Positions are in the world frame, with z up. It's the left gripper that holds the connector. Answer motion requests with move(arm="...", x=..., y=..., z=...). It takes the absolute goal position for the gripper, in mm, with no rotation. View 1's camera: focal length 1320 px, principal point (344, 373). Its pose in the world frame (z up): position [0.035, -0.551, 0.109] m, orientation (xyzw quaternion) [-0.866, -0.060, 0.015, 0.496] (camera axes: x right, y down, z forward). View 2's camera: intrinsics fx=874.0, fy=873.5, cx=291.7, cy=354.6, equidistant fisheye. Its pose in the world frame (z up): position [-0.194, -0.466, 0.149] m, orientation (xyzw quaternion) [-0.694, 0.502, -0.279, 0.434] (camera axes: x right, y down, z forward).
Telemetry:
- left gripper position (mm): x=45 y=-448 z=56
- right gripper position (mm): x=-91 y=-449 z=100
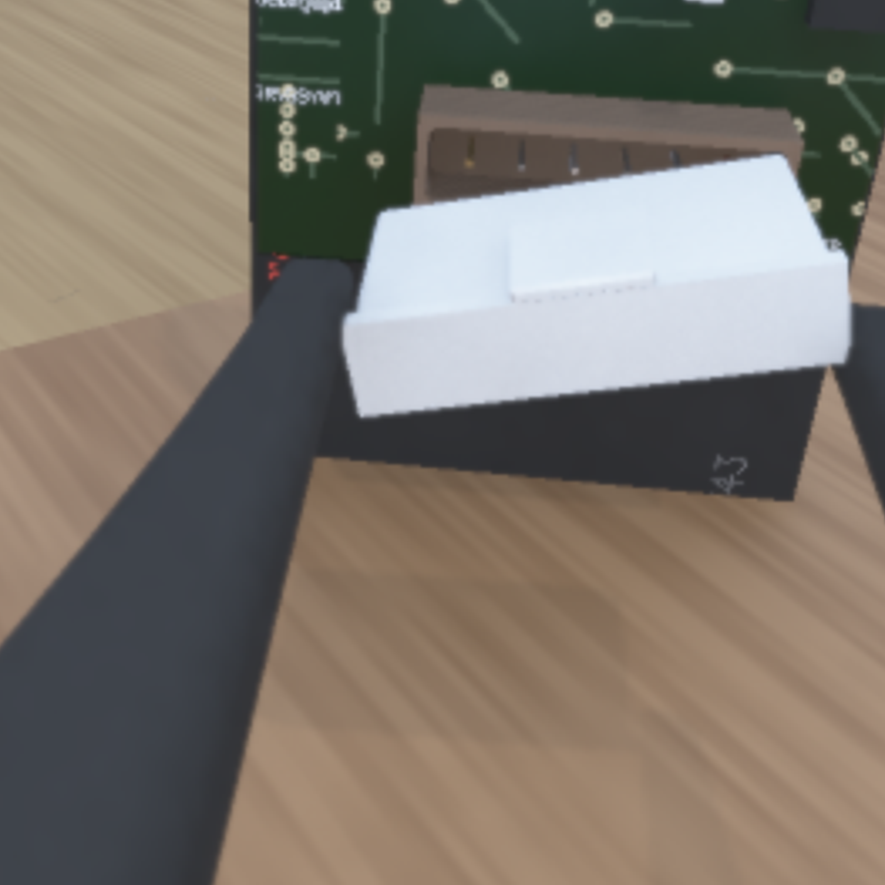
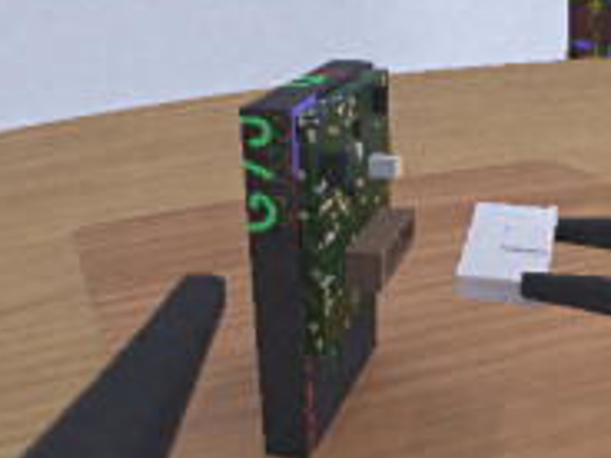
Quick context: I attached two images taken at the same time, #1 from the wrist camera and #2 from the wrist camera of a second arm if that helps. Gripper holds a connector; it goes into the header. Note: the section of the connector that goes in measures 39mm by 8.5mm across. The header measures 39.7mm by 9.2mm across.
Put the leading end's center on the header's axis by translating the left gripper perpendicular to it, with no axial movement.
move(arm="left", x=49, y=-448, z=52)
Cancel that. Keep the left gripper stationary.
move(arm="left", x=45, y=-448, z=56)
